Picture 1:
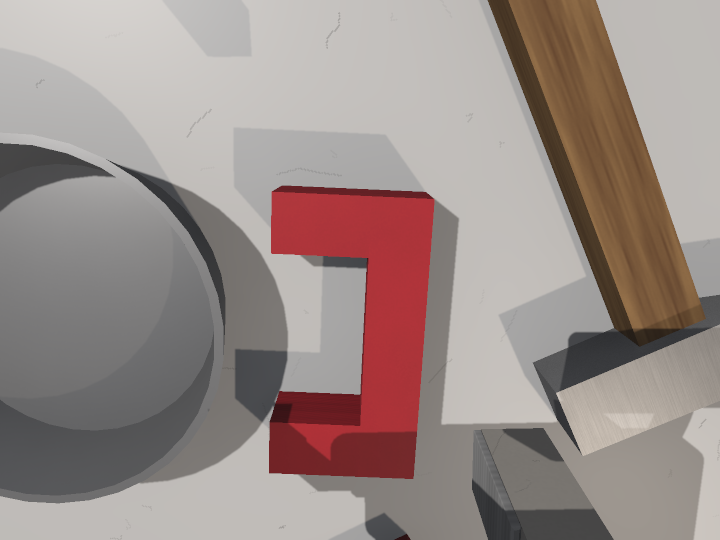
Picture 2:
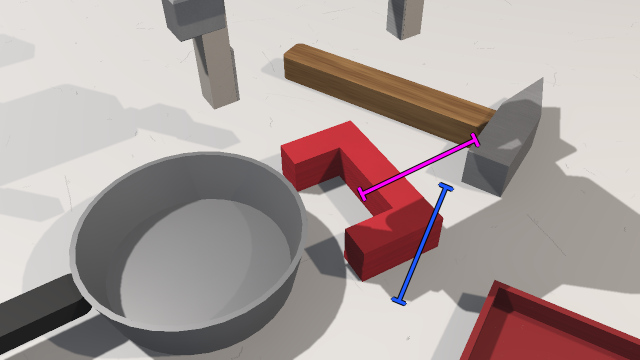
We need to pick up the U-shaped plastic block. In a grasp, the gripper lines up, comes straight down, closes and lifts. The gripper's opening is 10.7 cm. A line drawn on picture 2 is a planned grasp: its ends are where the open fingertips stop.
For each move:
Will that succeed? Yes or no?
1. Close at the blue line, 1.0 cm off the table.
No
